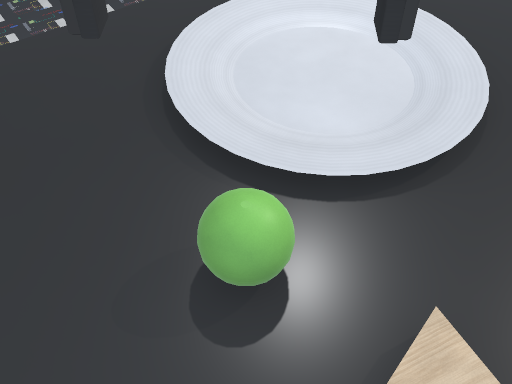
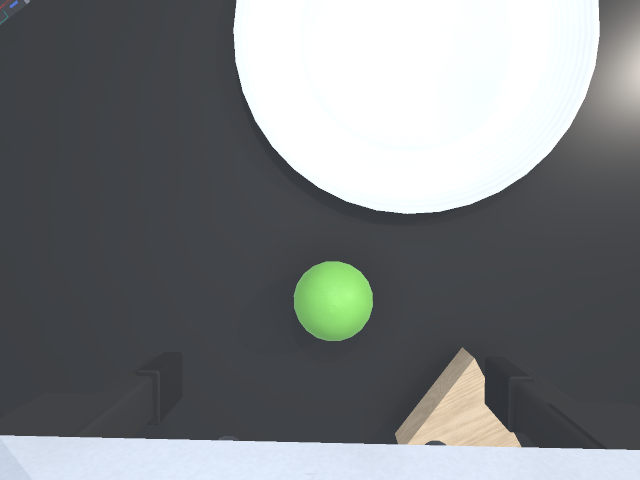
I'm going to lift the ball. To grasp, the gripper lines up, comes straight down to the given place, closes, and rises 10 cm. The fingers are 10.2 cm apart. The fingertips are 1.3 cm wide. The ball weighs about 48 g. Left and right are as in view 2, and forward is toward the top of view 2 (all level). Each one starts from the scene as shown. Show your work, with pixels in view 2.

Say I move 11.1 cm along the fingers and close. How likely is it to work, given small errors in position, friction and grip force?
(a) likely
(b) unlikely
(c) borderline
Open fingertips: [252, 307] and [412, 308]
Their height above the table: 4.3 cm
Way in: clear.
The fingers overlap it by 1.0 cm from their tips.
They meet a corner or a slope.
That's too steep for friction to hold.
Answer: b

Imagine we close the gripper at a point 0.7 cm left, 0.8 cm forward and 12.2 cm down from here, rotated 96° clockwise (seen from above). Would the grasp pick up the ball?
Open fingertips: [313, 367] and [330, 215]
Their height above the table: 3.3 cm
Way in: clear.
The fingers overlap it by 2.1 cm from their tips.
Width at the pads: 5.1 cm
Once gripped, the pads press on it about 15° from head-on.
Weight: about 48 g
Center of mass: [333, 300], 0.8 cm horizontally from the middle of where it's gripped
The pads can hold that.
Answer: Yes.
